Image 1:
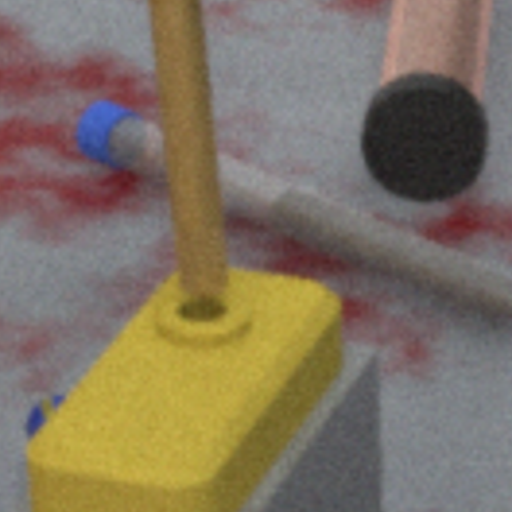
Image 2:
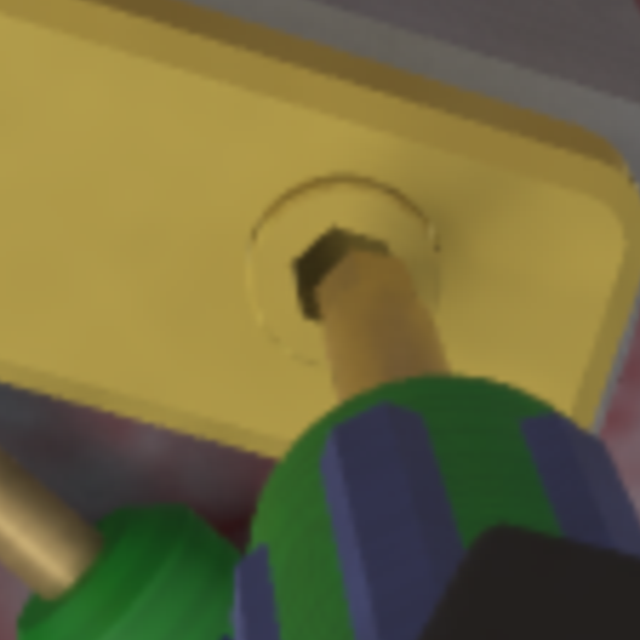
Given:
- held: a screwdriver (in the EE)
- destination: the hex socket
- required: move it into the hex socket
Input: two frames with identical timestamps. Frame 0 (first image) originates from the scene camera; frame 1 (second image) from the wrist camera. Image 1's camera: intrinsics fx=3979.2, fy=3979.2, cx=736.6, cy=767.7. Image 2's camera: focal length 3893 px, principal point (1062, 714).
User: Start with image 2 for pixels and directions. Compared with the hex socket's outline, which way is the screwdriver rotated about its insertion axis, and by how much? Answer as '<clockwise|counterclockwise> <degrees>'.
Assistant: counterclockwise 6
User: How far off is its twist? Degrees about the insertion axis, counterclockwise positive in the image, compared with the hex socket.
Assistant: +6
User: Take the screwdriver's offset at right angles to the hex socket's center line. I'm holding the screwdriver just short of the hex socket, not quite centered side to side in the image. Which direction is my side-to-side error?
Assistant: Rightward.
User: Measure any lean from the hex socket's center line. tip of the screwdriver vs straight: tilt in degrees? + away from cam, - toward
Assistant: +2°
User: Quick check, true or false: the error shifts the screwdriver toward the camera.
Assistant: False
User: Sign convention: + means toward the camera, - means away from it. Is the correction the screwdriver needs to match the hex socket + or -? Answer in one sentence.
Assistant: The correction is +.
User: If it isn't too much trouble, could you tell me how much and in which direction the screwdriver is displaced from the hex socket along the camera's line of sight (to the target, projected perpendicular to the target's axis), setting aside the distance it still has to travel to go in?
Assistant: 0.6 mm away from the camera
